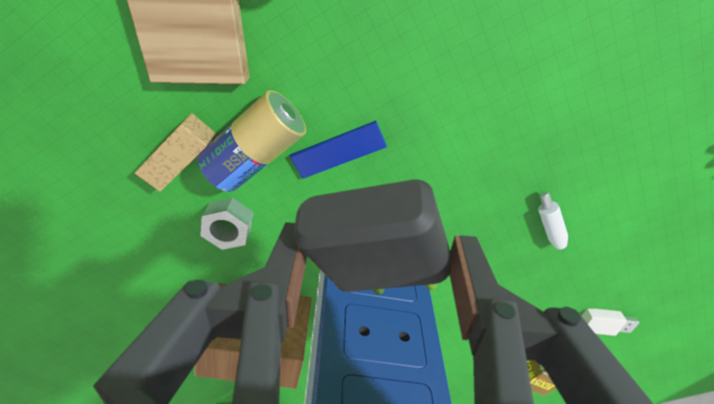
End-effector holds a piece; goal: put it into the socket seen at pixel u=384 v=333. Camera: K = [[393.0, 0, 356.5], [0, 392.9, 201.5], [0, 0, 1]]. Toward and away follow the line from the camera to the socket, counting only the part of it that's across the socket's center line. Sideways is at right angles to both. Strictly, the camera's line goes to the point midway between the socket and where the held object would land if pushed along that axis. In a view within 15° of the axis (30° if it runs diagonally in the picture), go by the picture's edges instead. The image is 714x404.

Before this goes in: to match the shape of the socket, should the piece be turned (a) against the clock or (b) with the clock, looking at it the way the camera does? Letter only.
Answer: a
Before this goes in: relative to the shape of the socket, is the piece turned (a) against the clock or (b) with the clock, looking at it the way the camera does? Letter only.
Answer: b
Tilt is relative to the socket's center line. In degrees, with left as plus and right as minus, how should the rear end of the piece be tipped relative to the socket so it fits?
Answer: -20°
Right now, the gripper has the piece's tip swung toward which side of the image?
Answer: Right
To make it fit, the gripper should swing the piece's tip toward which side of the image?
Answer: Left
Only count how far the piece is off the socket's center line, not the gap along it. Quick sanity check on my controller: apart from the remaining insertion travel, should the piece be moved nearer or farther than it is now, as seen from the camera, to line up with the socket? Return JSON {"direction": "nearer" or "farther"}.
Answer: {"direction": "farther"}
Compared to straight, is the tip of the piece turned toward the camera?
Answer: No
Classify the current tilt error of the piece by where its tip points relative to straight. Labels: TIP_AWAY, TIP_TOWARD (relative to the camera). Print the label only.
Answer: TIP_AWAY
